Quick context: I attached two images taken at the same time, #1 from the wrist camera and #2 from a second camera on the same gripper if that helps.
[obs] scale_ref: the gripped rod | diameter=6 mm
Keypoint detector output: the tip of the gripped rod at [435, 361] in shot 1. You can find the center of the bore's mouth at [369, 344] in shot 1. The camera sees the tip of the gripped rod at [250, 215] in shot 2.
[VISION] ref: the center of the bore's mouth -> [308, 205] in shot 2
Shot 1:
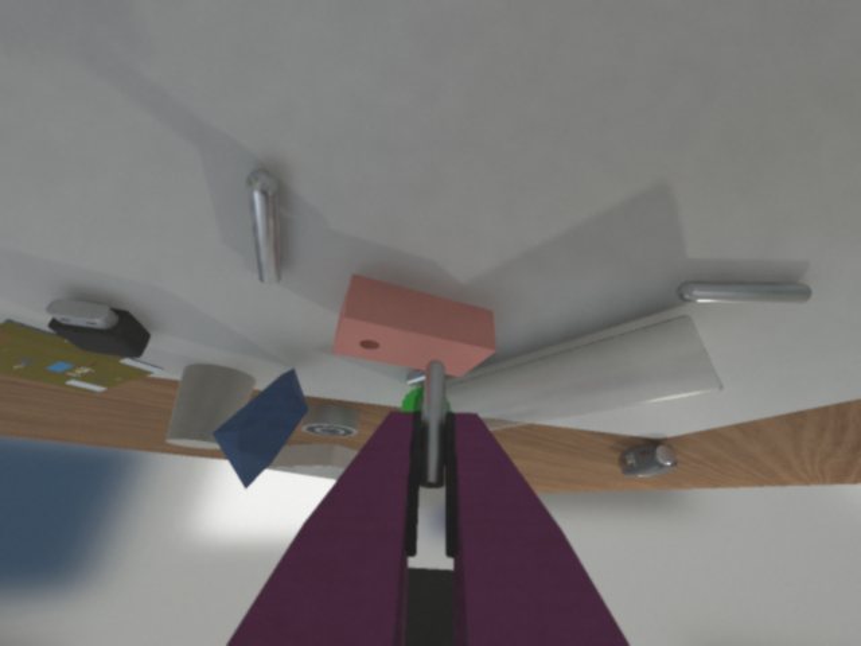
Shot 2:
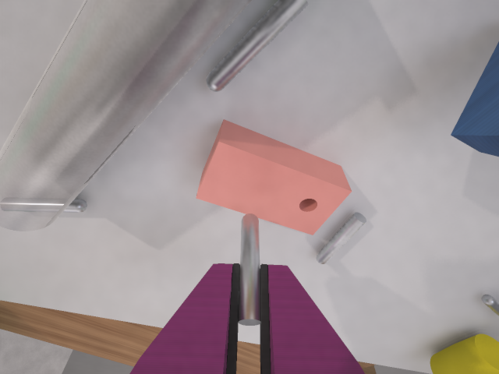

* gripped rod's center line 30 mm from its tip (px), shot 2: [249, 304]

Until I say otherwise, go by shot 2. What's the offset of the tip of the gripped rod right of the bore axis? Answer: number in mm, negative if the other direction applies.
-20.6
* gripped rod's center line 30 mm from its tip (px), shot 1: [432, 465]
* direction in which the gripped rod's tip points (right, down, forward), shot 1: [0.04, -0.76, 0.64]

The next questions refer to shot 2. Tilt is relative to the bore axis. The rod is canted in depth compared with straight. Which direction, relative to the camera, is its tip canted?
Toward the camera
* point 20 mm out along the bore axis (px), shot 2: [318, 250]
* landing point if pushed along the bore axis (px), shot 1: [435, 345]
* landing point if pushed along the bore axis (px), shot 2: [250, 204]
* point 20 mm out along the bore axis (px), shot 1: [360, 408]
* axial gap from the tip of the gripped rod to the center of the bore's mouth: 5.3 mm

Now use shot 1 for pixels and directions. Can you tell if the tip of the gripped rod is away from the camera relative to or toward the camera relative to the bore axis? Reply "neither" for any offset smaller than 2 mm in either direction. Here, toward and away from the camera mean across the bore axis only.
toward

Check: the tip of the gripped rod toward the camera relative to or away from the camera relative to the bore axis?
toward
